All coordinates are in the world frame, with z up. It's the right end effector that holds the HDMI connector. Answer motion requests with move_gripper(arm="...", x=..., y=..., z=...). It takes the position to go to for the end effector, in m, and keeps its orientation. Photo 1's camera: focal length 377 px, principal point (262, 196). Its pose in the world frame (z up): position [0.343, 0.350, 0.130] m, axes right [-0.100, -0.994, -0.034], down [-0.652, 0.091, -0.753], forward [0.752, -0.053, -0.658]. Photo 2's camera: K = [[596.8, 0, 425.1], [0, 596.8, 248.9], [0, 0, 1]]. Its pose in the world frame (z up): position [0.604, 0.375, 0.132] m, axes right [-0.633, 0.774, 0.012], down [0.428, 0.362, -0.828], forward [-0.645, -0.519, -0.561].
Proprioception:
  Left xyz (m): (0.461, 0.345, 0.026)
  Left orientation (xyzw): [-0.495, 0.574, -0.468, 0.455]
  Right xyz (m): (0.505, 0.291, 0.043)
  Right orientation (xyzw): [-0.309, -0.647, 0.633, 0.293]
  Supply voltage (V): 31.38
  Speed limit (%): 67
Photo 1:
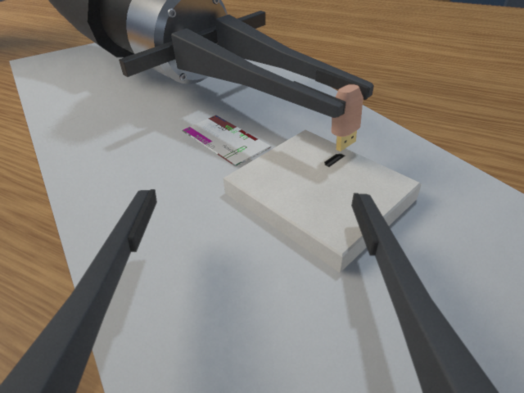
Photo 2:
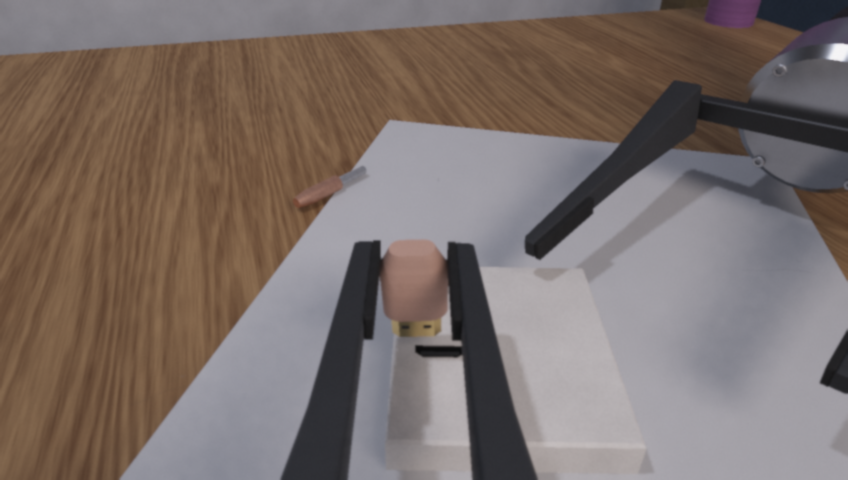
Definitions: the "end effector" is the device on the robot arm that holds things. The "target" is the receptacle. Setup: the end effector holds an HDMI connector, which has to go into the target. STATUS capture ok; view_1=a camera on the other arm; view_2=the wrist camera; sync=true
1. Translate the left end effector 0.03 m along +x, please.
move_gripper(arm="left", x=0.491, y=0.345, z=0.026)

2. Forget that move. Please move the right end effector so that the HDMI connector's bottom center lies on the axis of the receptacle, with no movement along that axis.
move_gripper(arm="right", x=0.502, y=0.297, z=0.043)
